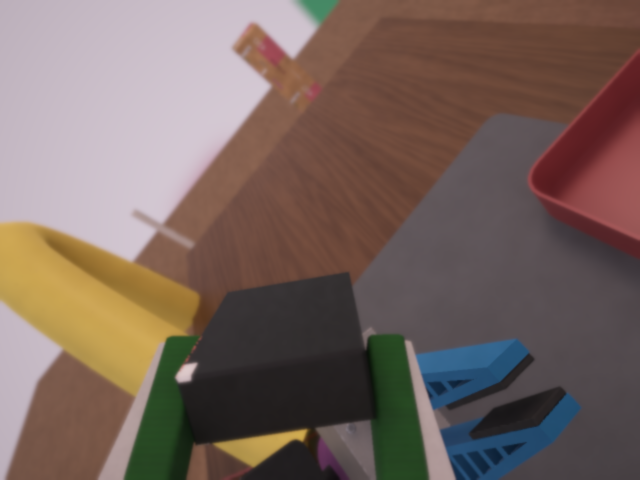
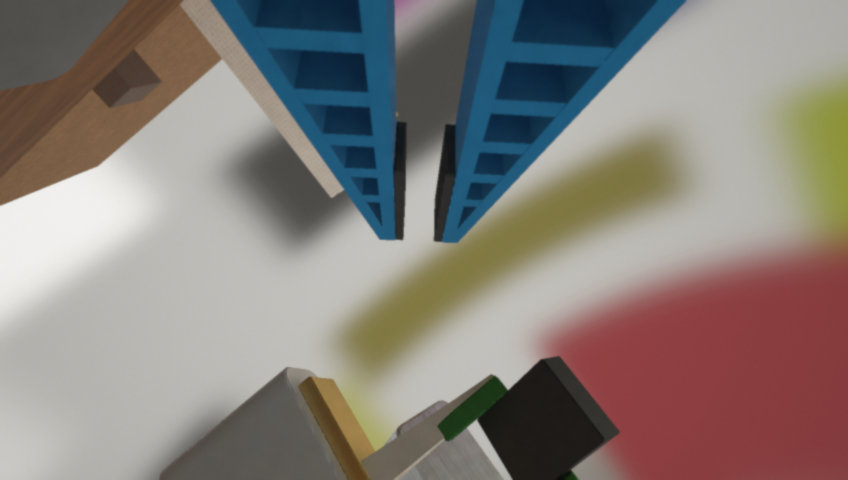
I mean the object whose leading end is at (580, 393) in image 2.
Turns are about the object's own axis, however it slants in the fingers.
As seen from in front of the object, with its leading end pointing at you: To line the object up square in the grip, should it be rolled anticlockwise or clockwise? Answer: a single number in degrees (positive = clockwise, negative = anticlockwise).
-10
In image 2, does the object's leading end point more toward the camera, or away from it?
Toward
